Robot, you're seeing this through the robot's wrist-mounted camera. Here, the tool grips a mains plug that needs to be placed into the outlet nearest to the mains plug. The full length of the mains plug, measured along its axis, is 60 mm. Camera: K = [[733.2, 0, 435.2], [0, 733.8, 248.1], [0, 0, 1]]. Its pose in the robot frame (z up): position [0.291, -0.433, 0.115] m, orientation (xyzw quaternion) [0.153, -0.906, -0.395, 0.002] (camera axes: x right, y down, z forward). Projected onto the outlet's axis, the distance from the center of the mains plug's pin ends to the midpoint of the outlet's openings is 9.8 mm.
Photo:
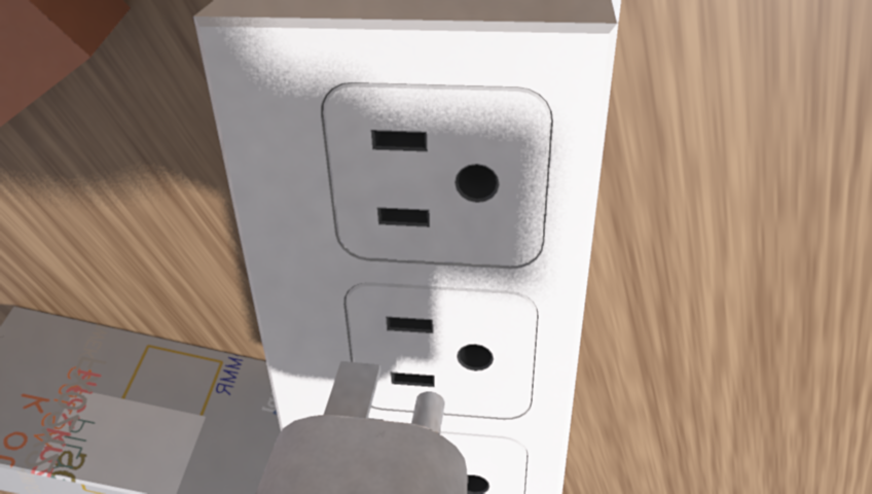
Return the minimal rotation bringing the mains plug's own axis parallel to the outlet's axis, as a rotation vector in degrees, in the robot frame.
[1, 0, 0]
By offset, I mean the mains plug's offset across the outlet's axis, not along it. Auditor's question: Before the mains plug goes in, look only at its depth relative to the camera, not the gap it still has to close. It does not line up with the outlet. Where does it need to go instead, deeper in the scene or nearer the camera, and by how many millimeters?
Nearer the camera, 1.4 mm
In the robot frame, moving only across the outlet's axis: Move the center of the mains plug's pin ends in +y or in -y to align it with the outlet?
-y
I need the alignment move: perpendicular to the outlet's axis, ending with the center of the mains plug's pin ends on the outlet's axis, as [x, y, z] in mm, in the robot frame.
[-5.9, -2.3, -0.1]
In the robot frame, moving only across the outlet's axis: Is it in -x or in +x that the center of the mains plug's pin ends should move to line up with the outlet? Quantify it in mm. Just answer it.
-x, 5.9 mm
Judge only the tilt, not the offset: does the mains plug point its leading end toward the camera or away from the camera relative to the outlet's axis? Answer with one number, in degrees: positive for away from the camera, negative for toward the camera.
-1
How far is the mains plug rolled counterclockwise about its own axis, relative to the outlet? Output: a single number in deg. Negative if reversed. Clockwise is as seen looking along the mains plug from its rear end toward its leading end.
-1
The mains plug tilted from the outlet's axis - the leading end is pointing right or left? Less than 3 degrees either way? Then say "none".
none
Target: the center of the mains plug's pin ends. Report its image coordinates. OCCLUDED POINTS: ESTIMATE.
(394, 395)
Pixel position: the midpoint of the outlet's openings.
(440, 355)
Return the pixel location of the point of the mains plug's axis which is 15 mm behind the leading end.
(376, 472)
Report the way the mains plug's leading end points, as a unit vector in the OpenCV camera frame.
[0.13, -0.59, 0.80]
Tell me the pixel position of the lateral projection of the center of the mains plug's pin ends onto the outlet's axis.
(433, 397)
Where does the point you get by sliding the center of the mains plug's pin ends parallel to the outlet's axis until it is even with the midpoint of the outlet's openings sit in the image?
(404, 353)
